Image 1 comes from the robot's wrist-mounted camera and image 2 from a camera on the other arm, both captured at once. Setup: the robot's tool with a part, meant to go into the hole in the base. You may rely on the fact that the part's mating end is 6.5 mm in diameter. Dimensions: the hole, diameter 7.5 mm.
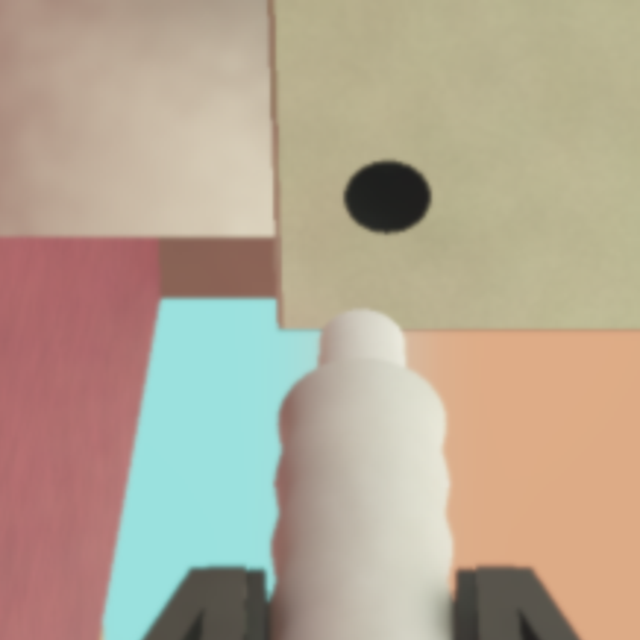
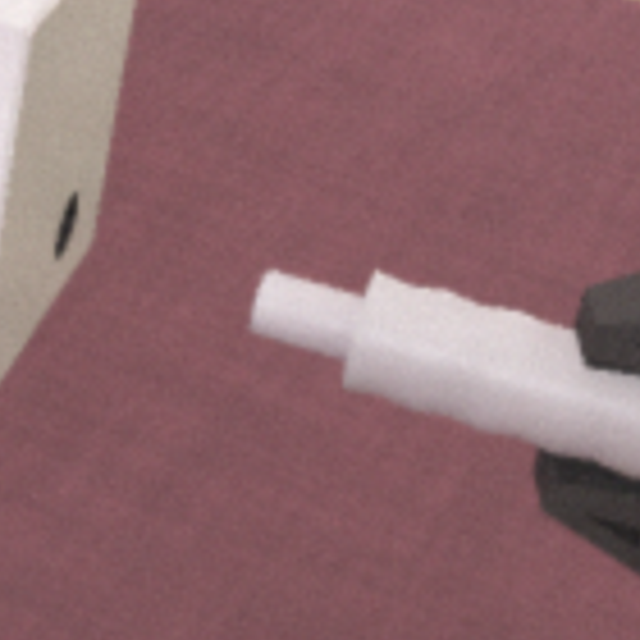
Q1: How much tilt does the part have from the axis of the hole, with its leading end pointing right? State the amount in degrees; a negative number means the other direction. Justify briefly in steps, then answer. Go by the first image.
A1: Leading end at (361, 342)
30 mm back along its center line: (361, 624)
If it were straight, that would be at (361, 624)
The difference has a component of 0.0 px left
At about 15.64 px/mm, that's 0.0 / 15.64 = 0.0 mm
Its rear end leans asin(0.0 / 30) = 0° that way
Answer: 0
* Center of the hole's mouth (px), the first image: (387, 197)
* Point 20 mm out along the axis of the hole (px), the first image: (390, 340)
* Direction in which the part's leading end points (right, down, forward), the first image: [0.00, -0.56, 0.83]
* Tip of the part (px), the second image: (259, 301)
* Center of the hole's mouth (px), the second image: (67, 226)
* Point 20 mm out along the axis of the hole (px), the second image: (260, 282)
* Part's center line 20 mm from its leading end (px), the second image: (466, 361)
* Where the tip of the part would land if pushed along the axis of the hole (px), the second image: (63, 244)
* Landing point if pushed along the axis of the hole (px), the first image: (361, 197)
